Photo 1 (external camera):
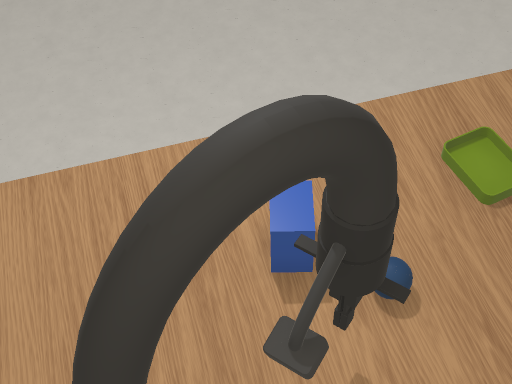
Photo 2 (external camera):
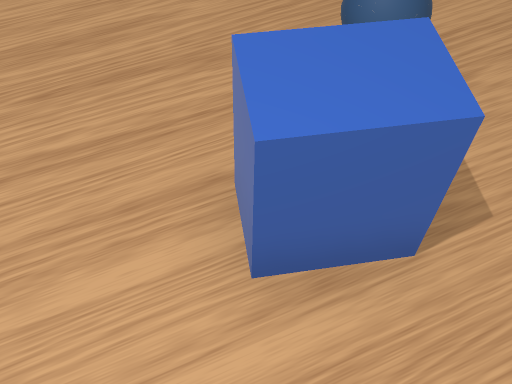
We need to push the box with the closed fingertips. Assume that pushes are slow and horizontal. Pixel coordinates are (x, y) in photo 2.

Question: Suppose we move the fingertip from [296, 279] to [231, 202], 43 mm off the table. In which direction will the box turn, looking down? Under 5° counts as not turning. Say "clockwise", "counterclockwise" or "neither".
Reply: clockwise
